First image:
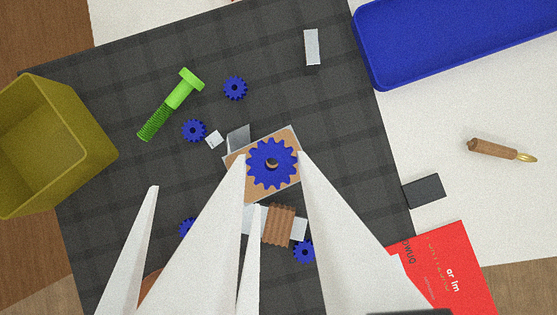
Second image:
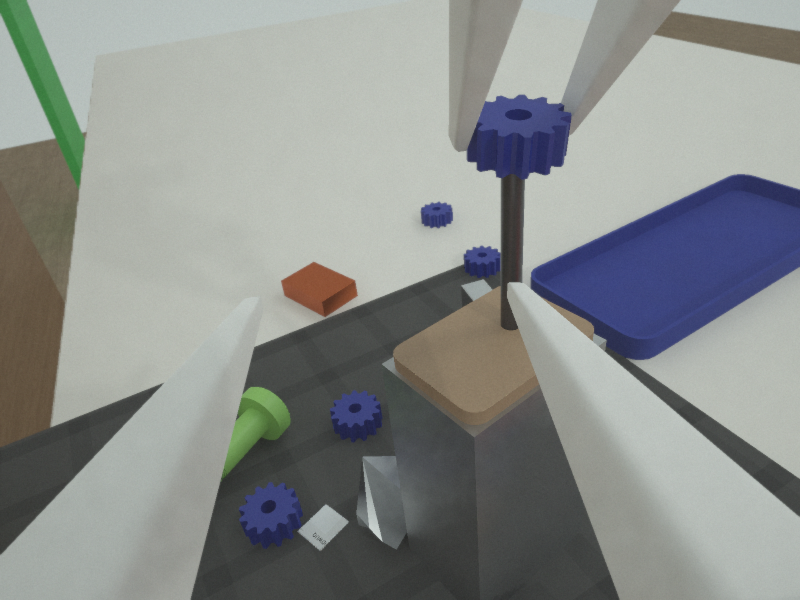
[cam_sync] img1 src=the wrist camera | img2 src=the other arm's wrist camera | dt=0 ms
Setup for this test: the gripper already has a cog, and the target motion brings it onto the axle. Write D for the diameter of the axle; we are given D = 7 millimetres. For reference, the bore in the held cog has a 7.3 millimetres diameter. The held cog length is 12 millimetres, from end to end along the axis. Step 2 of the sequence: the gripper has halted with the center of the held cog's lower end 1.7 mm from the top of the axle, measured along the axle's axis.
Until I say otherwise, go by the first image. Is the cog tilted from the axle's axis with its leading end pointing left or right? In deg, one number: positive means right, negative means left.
-0.9

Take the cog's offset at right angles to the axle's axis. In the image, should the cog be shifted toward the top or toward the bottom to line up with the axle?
Toward the top

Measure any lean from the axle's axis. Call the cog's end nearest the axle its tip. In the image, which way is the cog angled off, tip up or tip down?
Tip up

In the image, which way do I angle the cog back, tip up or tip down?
Tip down
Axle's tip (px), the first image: (272, 159)
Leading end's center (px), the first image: (272, 161)
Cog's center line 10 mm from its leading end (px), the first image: (271, 164)
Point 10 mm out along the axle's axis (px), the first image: (271, 159)
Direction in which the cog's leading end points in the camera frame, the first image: [0.03, -0.11, 0.99]
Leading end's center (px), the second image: (515, 154)
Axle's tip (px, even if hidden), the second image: (513, 158)
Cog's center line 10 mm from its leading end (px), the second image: (517, 121)
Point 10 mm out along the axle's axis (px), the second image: (513, 124)
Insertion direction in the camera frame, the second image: [0.10, 0.82, 0.57]
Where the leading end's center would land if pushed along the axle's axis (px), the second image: (515, 160)
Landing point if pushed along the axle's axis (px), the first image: (272, 161)

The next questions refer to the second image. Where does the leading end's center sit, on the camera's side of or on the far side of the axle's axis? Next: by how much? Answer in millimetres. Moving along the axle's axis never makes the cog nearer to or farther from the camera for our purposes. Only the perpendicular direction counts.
Camera's side, 1.3 mm
